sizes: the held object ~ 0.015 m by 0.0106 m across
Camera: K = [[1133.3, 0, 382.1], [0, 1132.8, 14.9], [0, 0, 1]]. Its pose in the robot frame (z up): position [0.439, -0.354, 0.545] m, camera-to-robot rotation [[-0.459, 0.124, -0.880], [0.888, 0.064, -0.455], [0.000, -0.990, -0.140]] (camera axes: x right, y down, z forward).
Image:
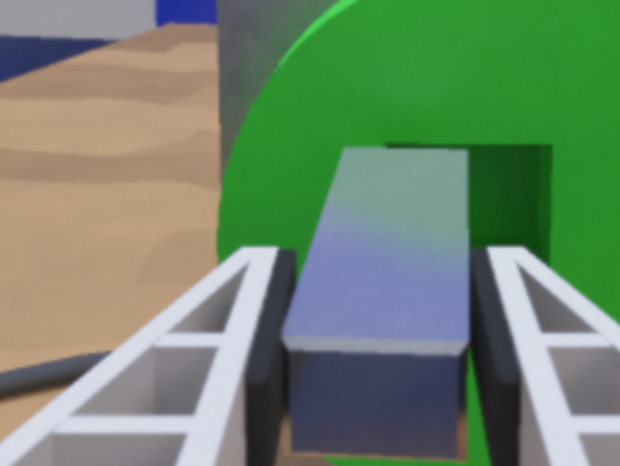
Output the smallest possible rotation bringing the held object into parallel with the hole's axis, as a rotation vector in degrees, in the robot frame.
[1, -3, 2]
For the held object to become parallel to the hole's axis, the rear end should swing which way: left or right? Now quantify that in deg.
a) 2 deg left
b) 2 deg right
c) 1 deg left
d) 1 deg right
b
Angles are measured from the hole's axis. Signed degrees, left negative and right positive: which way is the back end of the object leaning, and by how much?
-2°
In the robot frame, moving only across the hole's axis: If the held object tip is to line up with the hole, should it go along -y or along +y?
+y
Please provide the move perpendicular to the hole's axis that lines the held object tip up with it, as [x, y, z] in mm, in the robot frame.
[-3.4, 7.2, -6.6]
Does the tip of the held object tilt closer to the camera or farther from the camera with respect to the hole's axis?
closer
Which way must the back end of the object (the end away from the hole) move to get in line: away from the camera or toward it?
Toward it
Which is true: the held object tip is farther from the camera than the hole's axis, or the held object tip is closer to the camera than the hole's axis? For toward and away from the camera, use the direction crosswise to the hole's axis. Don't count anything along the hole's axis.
closer
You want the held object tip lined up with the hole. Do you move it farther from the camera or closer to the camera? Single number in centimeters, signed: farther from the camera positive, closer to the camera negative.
0.69
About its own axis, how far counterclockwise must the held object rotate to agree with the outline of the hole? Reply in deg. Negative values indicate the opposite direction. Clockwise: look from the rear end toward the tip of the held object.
0
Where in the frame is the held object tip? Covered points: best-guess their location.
(406, 187)
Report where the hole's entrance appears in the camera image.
(466, 209)
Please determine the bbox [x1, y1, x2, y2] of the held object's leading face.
[351, 151, 461, 223]
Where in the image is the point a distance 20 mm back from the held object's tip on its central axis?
(396, 253)
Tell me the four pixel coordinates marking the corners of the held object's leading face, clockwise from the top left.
(351, 151), (461, 153), (460, 223), (351, 221)
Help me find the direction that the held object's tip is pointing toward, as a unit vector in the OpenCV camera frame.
[0.07, -0.20, 0.98]
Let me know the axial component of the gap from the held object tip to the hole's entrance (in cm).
1.21
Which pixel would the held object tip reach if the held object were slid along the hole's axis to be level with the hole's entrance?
(407, 161)
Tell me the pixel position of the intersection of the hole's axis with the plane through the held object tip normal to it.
(470, 240)
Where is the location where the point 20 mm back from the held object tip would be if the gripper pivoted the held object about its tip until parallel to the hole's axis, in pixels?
(403, 242)
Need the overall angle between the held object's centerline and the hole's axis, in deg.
4
